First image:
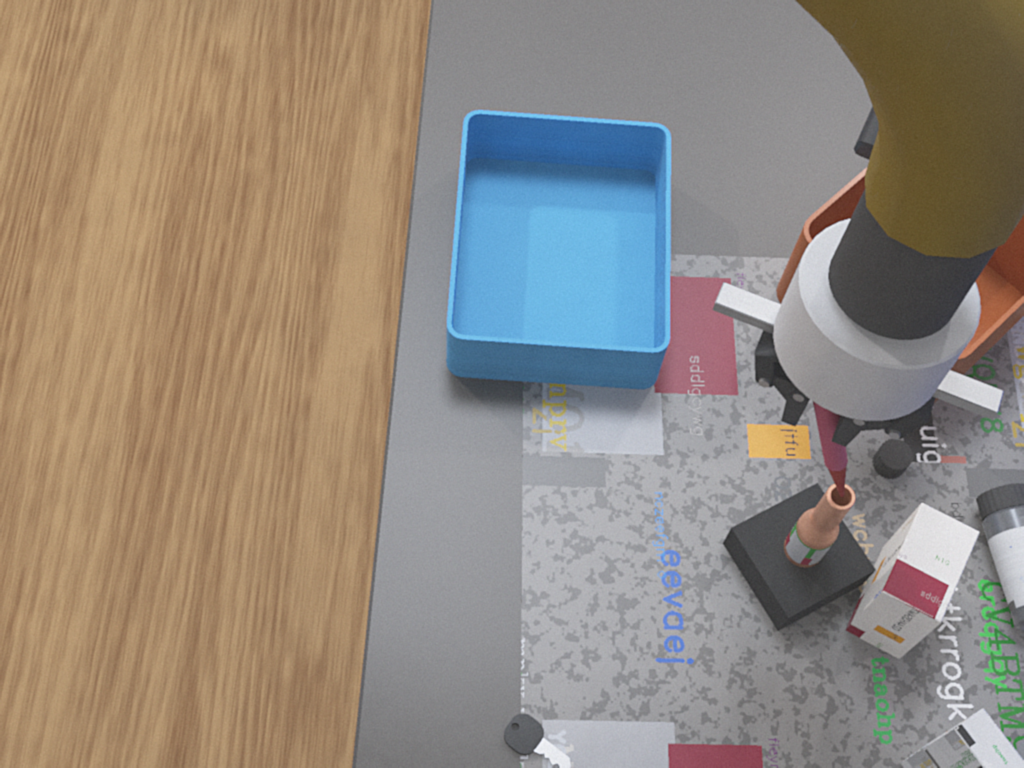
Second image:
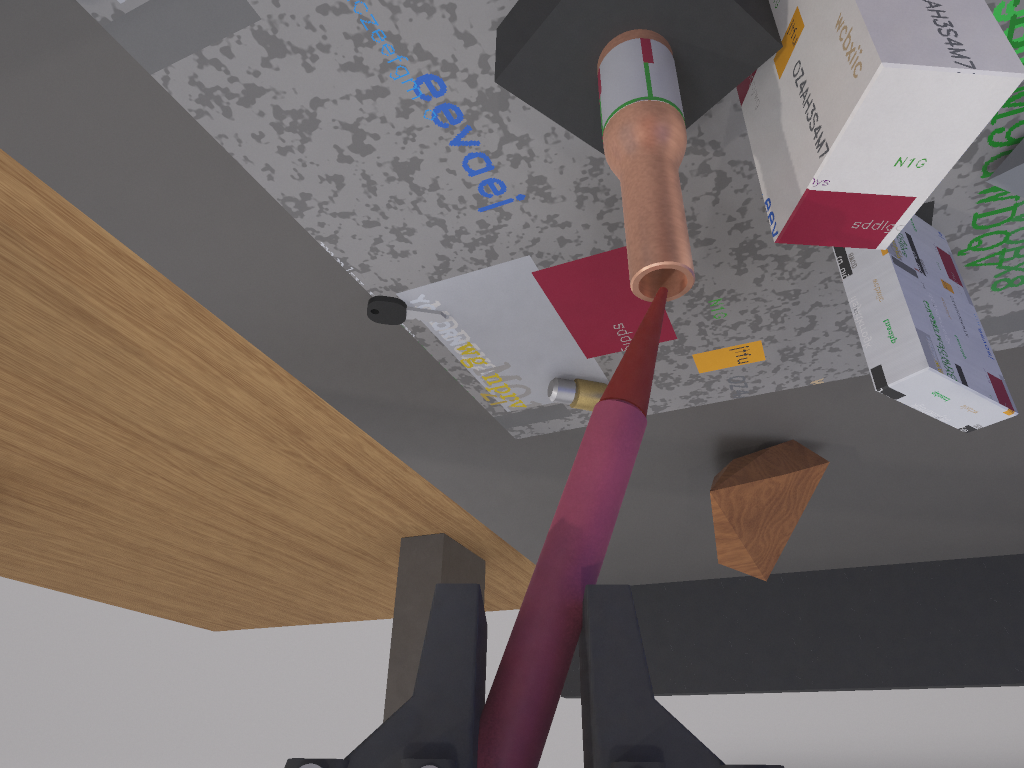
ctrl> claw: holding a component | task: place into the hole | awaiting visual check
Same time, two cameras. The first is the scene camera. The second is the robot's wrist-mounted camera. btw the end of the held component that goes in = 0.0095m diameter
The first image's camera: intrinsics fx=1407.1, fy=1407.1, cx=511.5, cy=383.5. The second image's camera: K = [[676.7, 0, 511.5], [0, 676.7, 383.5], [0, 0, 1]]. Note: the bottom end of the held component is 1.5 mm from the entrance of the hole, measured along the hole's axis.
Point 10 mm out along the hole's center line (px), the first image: (846, 488)
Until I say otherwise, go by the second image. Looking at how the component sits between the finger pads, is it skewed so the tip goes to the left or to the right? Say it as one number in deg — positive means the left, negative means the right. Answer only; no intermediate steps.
-20
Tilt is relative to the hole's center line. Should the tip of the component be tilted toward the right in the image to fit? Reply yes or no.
no
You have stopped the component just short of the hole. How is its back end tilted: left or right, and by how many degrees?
Left, 20°
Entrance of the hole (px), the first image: (841, 496)
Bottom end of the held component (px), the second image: (663, 289)
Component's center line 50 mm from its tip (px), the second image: (591, 498)
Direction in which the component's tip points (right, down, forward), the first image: [0.27, 0.54, 0.80]
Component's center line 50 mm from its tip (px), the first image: (832, 441)
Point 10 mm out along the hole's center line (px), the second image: (667, 322)
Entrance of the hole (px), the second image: (662, 284)
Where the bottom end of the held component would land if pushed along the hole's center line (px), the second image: (662, 284)
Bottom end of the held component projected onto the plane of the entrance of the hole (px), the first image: (841, 496)
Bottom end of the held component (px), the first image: (842, 495)
